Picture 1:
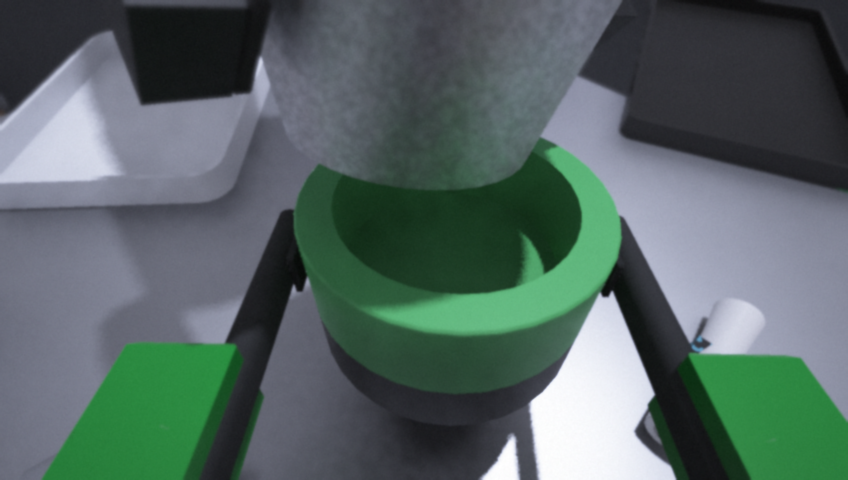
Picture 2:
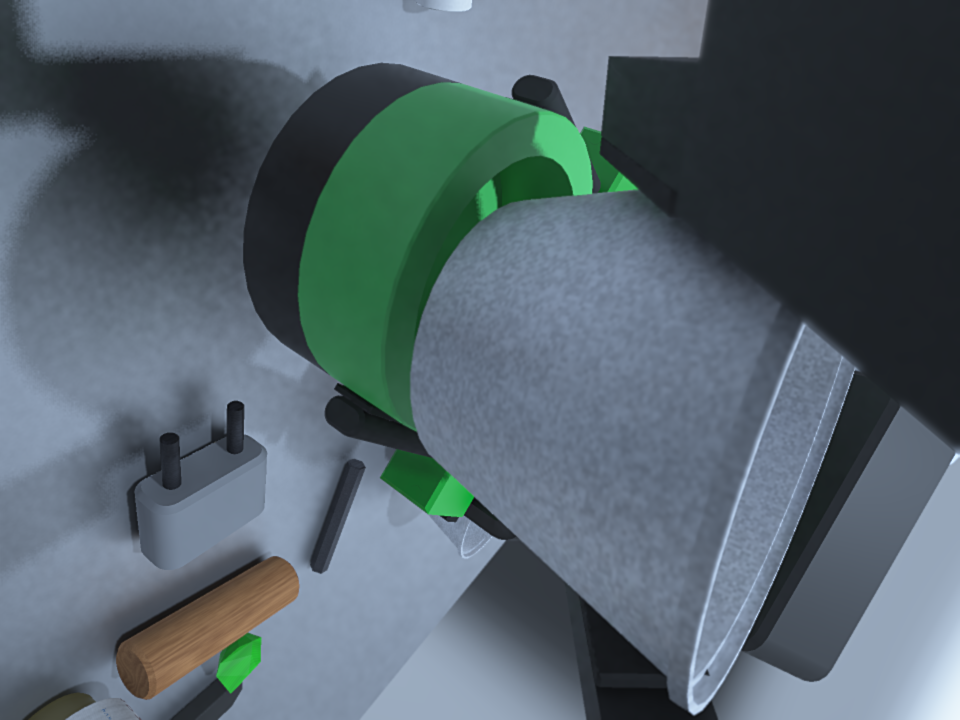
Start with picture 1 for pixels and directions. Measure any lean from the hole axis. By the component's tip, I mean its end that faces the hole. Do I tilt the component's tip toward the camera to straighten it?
No.

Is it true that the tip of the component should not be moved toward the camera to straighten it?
Yes

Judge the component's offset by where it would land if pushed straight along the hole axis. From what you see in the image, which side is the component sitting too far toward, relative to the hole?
The left

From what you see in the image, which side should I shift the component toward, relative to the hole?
The right

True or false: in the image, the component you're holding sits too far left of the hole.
True

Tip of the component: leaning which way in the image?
Left

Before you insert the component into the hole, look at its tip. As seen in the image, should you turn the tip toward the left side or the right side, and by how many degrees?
The right side, 7 degrees

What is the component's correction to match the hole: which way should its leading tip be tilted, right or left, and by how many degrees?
Right, 7 degrees

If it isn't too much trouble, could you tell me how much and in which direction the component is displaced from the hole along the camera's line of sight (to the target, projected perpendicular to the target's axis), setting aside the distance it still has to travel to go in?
7.6 mm away from the camera
